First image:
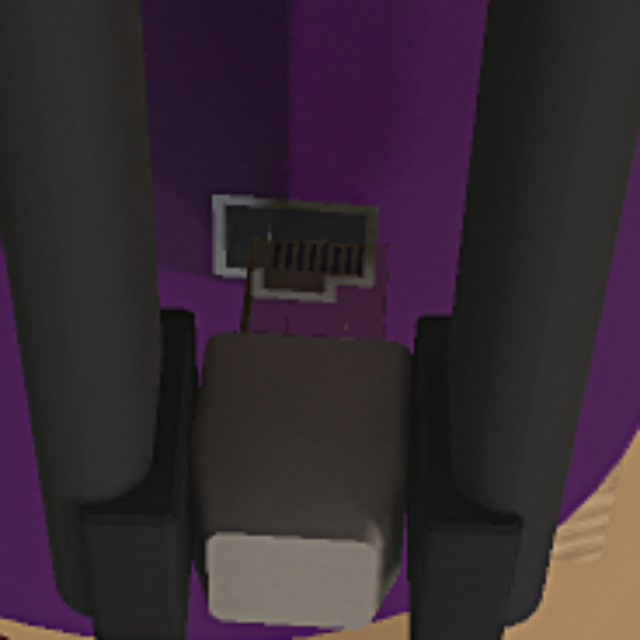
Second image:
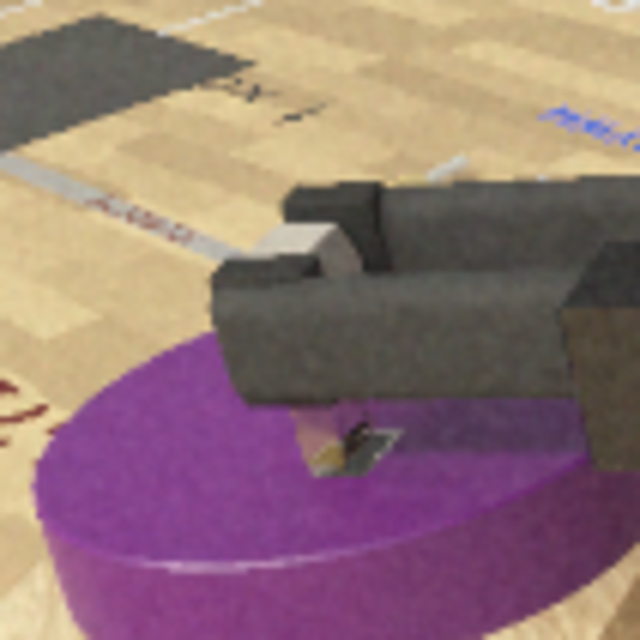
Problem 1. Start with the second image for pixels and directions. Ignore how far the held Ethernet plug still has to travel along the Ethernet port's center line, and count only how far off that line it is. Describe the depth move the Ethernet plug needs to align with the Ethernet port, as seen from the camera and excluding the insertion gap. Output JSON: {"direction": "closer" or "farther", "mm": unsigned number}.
{"direction": "farther", "mm": 1.5}

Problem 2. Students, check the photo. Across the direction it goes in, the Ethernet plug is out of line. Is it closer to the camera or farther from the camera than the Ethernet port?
Closer

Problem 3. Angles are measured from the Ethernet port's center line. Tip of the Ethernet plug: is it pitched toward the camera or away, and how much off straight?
Away, 2°

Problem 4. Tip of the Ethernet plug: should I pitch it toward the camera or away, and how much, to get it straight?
Toward, 2°

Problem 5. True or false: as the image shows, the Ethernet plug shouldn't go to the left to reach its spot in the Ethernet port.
True

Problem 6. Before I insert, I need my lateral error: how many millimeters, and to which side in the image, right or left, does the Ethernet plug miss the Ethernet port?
2.1 mm, left
